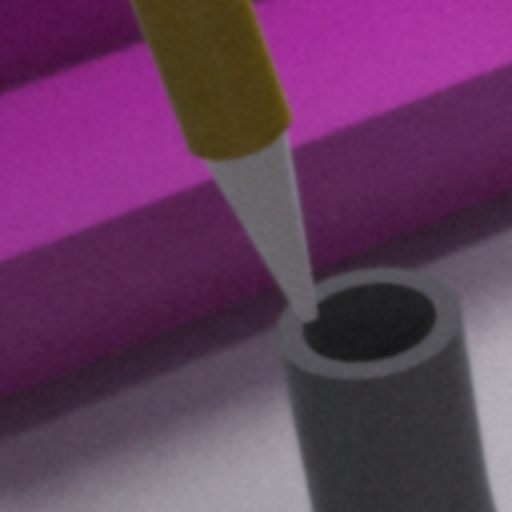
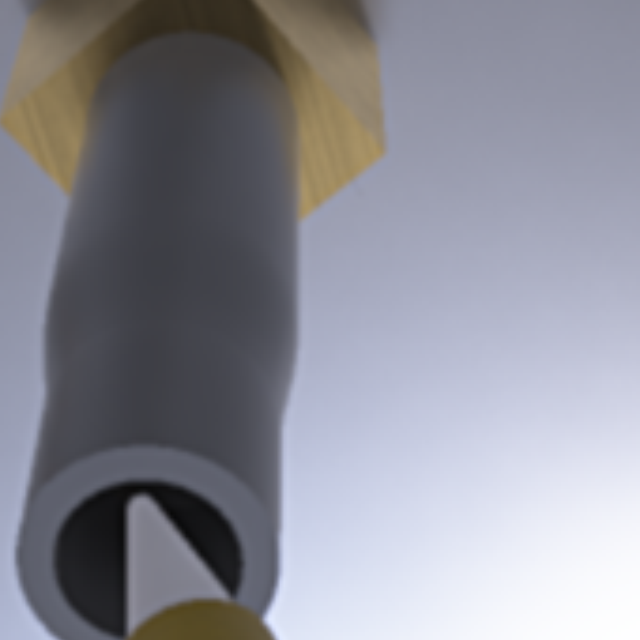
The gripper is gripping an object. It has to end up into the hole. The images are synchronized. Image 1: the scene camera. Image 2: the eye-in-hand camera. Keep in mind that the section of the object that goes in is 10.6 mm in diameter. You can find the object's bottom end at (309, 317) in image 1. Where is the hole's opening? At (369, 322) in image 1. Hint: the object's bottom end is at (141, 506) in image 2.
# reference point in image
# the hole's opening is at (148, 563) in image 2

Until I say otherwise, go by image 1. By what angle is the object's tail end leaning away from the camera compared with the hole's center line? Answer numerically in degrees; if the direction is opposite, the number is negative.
10

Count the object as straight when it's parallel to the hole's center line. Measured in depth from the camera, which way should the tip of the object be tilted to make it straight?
Away from the camera

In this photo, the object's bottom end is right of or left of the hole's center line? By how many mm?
Left, 7.2 mm

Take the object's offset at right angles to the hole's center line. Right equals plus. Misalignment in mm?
-7.2 mm

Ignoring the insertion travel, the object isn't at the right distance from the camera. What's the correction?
Move it farther from the camera.

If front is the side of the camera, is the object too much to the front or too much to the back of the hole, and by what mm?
Too much to the front, 6.5 mm.
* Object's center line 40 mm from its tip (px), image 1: (199, 24)
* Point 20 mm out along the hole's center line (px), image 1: (345, 190)
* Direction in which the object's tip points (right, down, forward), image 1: [0.23, 0.83, 0.50]
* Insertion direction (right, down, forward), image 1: [0.05, 0.78, 0.62]
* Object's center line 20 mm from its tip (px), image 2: (183, 631)
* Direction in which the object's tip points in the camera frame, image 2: [-0.22, -0.53, 0.82]
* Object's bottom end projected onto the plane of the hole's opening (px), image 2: (145, 467)
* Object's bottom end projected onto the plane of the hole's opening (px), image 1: (318, 362)
